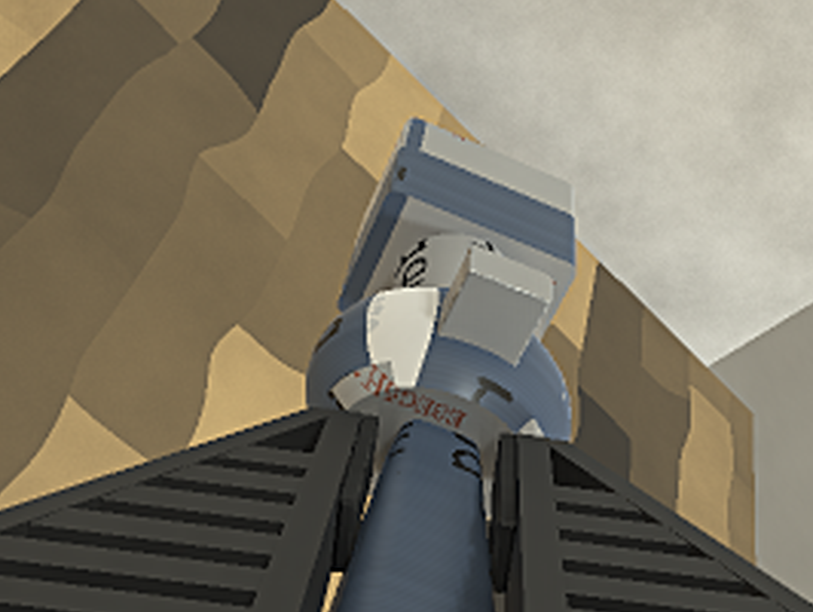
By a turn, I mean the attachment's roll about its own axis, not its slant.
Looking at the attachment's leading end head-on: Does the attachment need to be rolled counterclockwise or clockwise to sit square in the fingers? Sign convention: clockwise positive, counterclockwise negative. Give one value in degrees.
+16.5
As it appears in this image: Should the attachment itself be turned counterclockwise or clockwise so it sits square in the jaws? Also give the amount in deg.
16.5 degrees counterclockwise
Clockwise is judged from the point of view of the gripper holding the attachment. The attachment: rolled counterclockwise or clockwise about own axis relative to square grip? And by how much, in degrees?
16.5 degrees clockwise
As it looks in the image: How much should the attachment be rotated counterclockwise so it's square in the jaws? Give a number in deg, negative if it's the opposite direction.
+16.5
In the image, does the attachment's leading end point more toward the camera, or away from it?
Away
